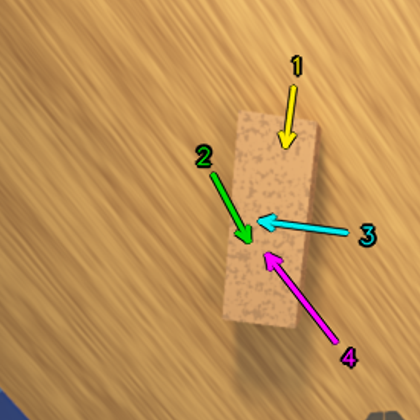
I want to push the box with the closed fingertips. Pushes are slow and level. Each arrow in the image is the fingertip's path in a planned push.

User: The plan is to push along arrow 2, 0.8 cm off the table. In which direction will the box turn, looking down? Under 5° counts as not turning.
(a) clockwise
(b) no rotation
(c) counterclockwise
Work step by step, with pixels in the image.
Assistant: The push goes from (213, 174) to (248, 240).
In the image, it goes mostly down.
The center of mass is at (272, 223).
The push's line passes left of the center of mass.
Pushing down, left of the center of mass, turns it counterclockwise.
Answer: c
